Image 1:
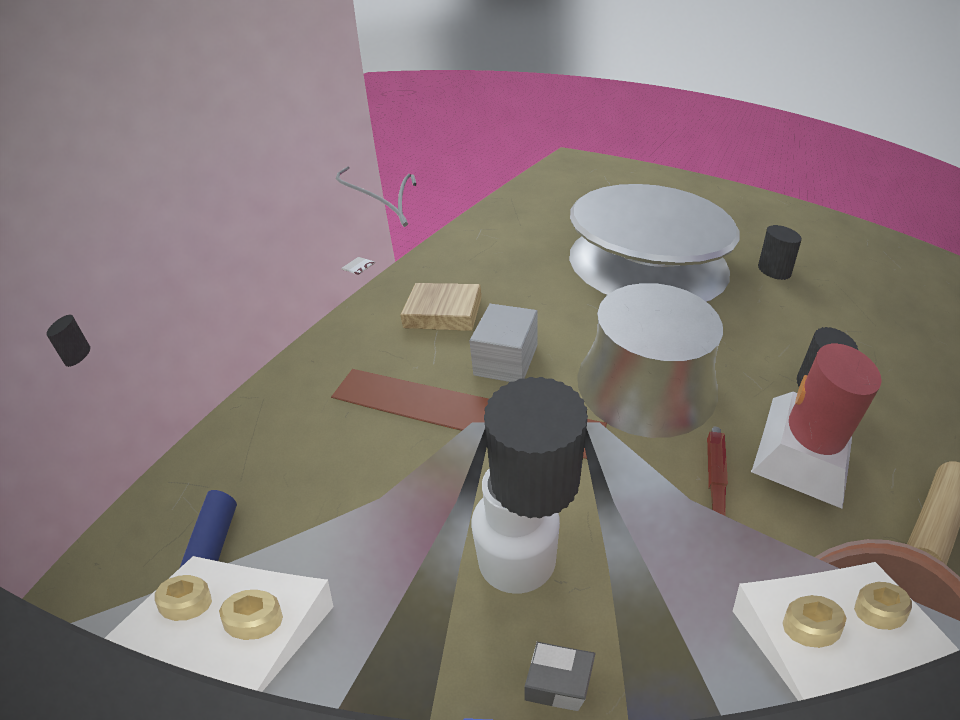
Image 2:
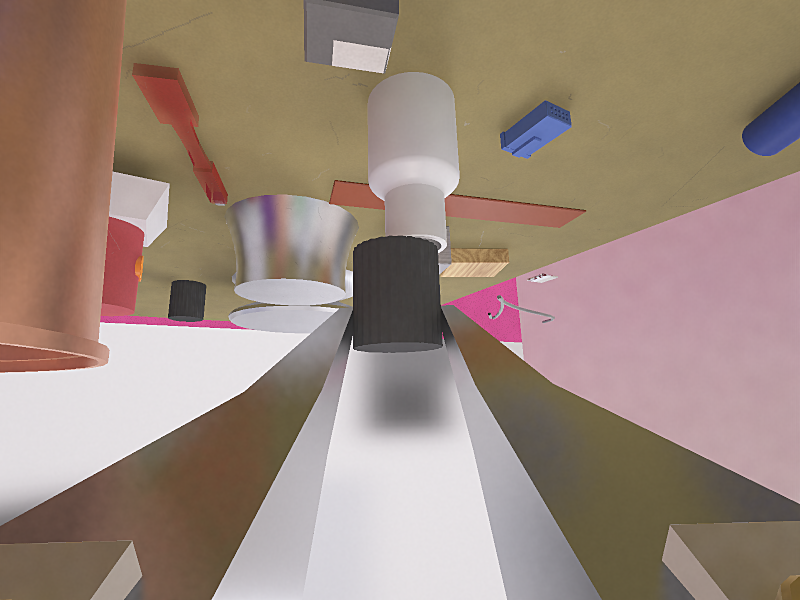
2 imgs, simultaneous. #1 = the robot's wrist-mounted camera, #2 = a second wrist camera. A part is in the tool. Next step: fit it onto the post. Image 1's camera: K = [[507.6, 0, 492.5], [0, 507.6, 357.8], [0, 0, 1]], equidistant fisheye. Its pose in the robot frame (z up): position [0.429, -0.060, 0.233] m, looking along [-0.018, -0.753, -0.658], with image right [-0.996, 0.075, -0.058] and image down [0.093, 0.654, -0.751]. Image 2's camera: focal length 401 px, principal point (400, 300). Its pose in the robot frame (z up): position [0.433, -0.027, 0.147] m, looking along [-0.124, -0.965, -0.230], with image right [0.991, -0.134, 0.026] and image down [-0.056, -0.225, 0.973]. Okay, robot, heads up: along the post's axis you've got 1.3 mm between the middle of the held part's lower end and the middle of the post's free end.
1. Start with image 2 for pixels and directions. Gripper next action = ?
Shift the part 6.8 mm right. Then slide it straight on.
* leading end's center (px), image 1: (535, 480)
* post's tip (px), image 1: (513, 483)
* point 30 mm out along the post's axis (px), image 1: (510, 420)
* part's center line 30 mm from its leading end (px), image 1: (535, 416)
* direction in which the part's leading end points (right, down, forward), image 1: [0.06, 0.75, 0.66]
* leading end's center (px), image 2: (395, 251)
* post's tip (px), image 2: (416, 247)
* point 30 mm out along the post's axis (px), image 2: (419, 338)
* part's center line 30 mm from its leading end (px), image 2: (397, 342)
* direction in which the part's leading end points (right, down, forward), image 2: [-0.03, -0.97, 0.23]
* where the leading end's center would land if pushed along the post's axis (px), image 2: (395, 248)
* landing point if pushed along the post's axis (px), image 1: (535, 482)
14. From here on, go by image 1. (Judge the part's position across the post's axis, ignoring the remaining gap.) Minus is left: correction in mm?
-6.8 mm
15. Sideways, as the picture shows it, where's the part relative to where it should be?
Too far right
